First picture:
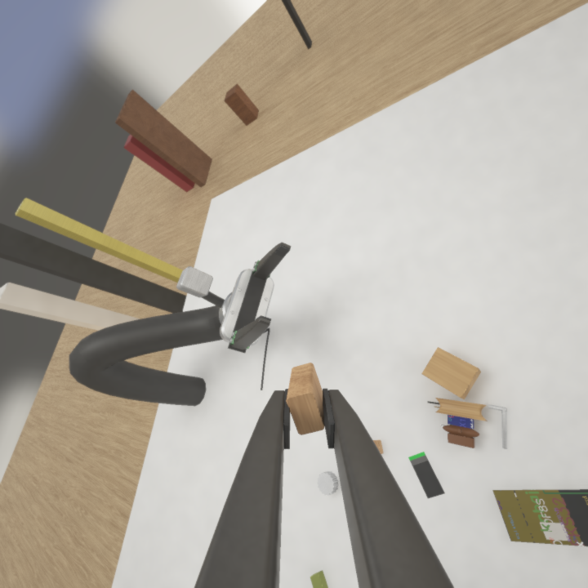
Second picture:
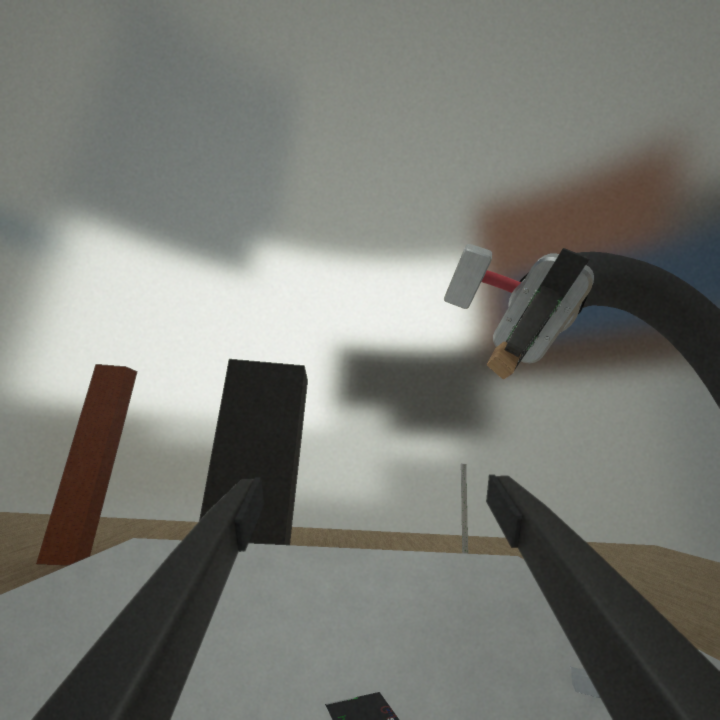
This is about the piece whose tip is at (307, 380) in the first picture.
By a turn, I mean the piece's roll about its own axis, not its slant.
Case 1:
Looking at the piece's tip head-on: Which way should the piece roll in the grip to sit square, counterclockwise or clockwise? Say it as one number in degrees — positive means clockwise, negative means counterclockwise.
-18
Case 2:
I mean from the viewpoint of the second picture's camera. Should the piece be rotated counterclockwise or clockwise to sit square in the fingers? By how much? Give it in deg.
counterclockwise, 18°
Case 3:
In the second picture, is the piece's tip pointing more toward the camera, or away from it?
toward
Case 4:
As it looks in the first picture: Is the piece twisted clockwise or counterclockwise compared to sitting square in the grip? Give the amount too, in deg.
counterclockwise, 18°
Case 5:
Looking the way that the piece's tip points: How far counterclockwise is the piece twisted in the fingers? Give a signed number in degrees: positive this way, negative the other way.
18
